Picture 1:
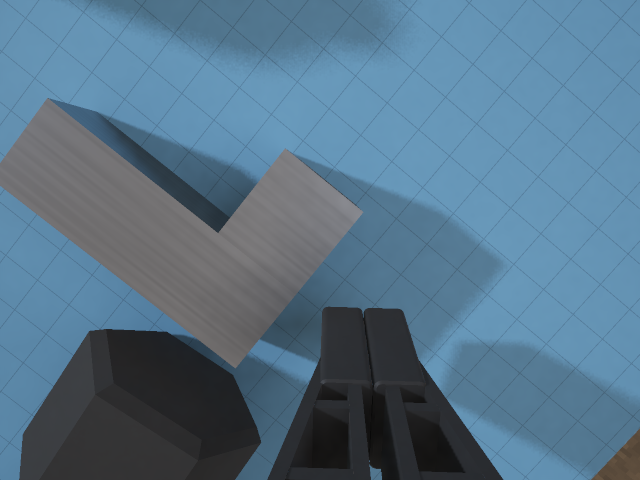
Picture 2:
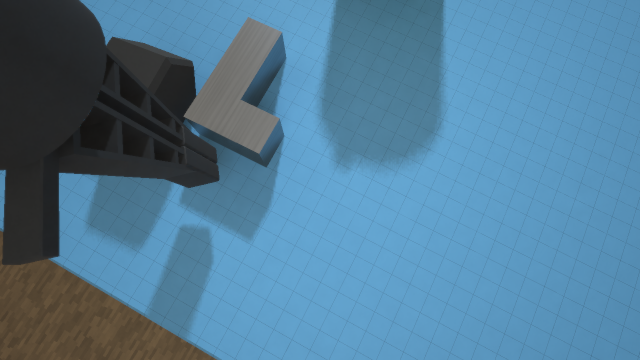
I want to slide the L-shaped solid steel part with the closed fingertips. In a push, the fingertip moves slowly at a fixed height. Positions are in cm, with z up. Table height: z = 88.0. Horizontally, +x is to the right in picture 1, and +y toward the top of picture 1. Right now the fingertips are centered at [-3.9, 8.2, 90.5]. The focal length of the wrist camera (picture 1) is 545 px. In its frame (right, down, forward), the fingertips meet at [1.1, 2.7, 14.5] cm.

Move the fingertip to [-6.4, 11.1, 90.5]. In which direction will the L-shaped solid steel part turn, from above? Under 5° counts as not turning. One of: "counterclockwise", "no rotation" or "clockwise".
counterclockwise

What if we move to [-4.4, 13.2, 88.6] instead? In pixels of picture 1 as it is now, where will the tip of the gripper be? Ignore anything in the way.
[342, 156]

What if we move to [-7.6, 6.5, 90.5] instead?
[224, 404]
